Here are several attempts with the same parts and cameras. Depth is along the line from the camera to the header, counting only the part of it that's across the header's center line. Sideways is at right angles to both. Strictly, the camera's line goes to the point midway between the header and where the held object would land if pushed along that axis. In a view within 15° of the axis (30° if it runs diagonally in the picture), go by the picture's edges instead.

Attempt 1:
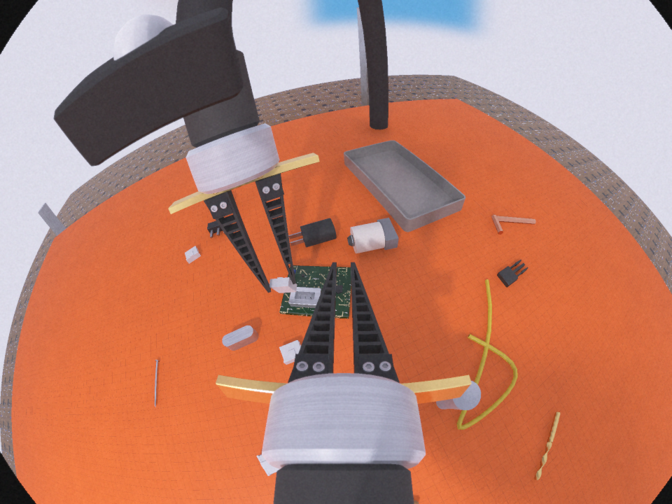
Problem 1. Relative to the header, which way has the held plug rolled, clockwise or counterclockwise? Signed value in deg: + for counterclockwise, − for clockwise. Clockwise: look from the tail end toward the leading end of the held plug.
1

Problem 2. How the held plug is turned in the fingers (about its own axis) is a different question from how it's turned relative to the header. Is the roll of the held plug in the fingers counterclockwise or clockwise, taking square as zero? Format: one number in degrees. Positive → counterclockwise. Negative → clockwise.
-24
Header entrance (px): (304, 295)
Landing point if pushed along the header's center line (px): (291, 296)
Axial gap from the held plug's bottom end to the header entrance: 16.4 mm

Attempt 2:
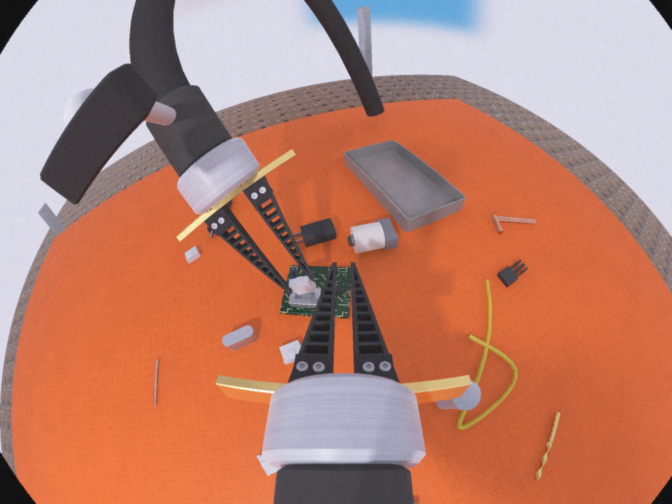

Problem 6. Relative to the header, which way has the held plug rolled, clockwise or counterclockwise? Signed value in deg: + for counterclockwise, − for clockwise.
5

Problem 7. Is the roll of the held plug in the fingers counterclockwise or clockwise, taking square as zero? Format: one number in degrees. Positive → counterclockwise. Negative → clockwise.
-24
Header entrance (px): (304, 295)
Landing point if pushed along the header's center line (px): (309, 295)
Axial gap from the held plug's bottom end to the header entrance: 11.7 mm

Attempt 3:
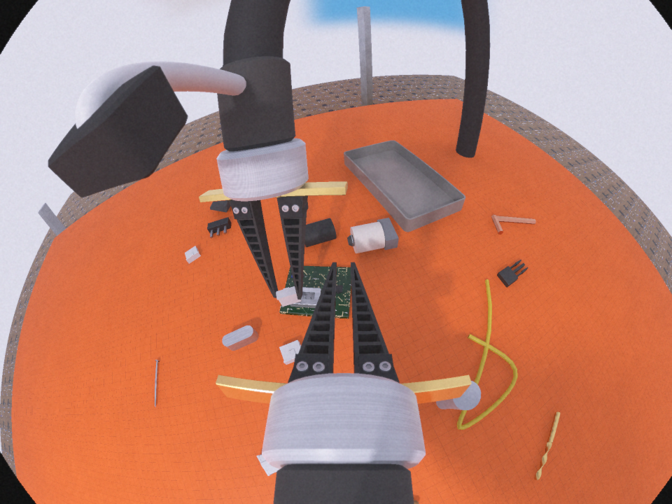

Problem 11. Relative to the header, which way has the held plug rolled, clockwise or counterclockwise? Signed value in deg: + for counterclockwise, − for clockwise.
22

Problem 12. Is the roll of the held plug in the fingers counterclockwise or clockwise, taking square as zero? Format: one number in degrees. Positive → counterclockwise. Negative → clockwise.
22

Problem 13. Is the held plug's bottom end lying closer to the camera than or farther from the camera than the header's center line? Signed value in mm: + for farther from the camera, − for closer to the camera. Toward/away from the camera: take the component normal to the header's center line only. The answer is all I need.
-1.1
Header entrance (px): (304, 295)
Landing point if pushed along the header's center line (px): (292, 302)
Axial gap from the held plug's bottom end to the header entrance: 4.0 mm

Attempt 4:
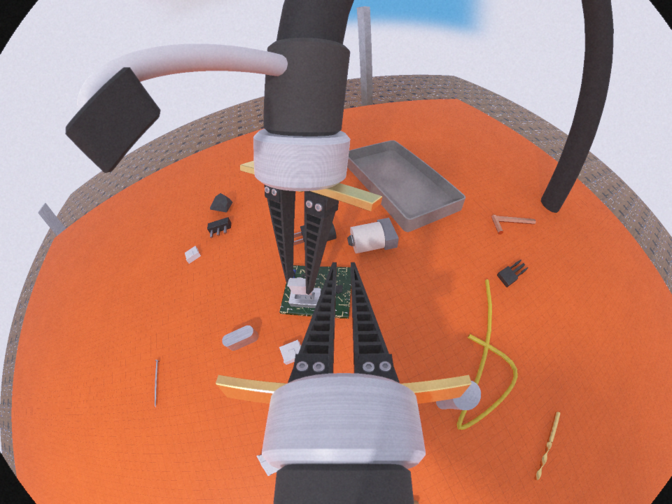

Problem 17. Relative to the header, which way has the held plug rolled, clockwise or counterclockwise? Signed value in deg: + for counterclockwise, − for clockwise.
0

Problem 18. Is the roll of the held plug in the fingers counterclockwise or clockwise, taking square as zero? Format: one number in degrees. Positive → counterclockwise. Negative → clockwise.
26

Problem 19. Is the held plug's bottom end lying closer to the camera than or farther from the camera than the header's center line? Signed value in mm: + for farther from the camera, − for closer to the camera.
-0.2
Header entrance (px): (304, 295)
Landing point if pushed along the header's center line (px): (304, 295)
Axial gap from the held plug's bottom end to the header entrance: 10.2 mm

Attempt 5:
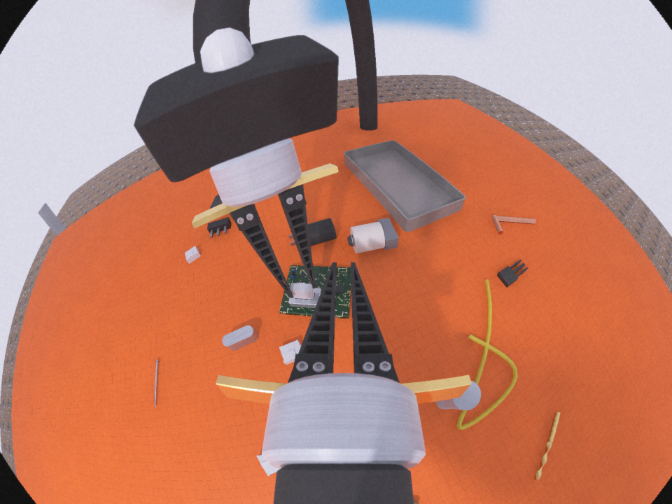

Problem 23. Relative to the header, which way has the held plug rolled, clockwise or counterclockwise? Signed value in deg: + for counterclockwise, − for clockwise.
0

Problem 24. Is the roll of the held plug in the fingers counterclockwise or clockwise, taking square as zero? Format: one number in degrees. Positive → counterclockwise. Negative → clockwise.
-30

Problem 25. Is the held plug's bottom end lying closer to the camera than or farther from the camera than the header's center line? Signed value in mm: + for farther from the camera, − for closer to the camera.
0.1
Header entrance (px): (304, 295)
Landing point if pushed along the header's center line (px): (304, 295)
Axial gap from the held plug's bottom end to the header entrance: 0.2 mm

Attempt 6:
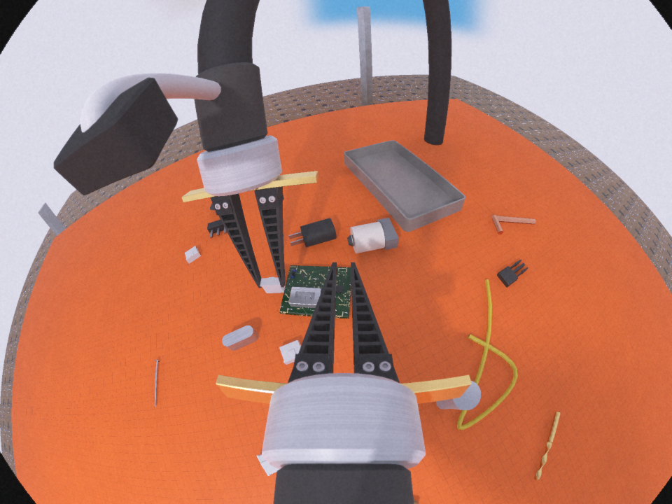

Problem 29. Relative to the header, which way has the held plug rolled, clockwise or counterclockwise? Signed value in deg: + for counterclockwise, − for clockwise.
7

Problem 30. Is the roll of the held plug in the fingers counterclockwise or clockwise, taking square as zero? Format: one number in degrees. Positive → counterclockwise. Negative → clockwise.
0

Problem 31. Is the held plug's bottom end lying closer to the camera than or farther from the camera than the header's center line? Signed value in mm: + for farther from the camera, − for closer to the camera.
21.9
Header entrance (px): (304, 295)
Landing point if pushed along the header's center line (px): (276, 291)
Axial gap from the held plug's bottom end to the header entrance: 2.7 mm

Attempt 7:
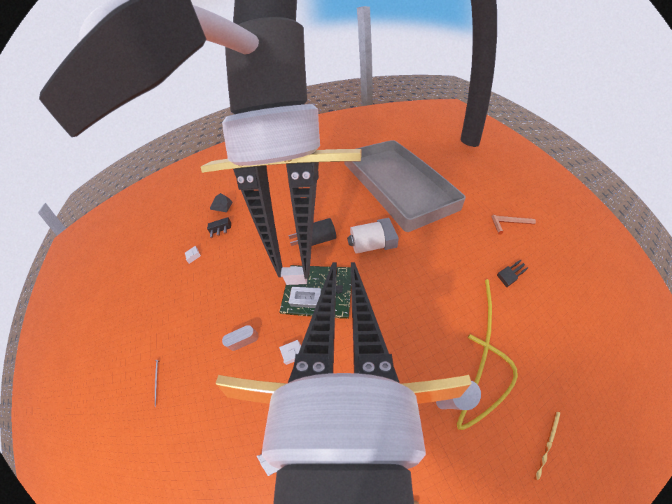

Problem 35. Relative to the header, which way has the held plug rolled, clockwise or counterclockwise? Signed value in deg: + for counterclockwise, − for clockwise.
6

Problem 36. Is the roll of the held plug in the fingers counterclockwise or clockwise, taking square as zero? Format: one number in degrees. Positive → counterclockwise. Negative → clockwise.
6

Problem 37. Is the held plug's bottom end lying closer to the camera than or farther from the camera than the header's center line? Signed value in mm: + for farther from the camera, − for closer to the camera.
2.5
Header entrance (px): (304, 295)
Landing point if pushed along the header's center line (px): (302, 294)
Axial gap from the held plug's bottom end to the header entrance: 27.8 mm

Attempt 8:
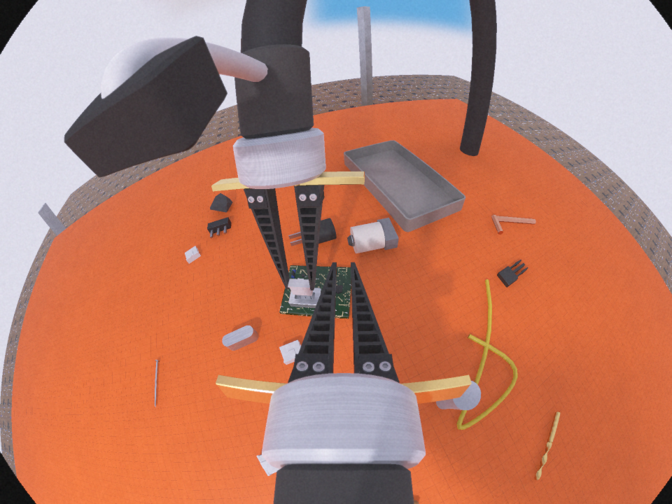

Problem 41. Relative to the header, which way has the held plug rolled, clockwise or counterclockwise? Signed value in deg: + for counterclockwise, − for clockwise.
0

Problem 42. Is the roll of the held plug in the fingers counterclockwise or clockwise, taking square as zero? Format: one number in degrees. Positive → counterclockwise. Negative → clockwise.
0

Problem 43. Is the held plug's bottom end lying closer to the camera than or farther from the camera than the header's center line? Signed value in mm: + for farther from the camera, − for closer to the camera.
0.0
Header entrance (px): (304, 295)
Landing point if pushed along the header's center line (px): (304, 295)
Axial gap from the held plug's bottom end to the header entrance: 8.3 mm
